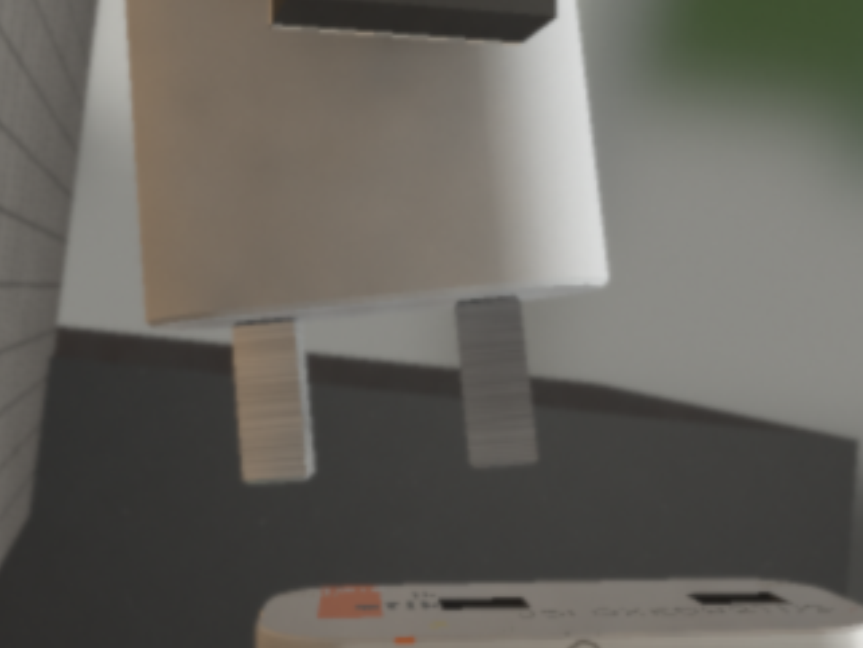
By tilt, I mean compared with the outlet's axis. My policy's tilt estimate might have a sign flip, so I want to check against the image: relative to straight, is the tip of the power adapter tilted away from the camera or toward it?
The tip is tilted away from the camera.

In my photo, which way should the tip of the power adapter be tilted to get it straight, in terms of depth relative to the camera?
Toward the camera

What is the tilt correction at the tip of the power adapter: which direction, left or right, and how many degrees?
Left, 3.5°

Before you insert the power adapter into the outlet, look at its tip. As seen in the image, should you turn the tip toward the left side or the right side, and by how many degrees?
The left side, 3.5 degrees

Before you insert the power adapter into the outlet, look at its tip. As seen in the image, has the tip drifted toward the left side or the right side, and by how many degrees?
The right side, 3.5 degrees

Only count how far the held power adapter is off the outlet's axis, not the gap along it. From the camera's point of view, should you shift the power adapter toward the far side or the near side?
The near side

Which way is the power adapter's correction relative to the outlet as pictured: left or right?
Right

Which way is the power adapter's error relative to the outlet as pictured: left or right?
Left
